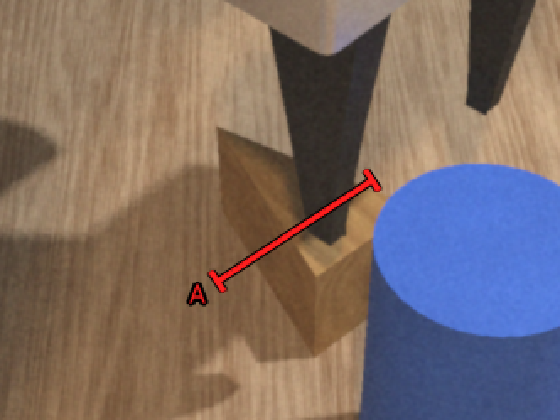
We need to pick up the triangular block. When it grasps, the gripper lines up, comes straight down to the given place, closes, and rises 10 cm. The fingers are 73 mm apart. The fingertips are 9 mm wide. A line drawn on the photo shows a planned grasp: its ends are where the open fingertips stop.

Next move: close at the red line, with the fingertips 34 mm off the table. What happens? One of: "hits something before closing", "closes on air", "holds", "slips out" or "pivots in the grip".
holds
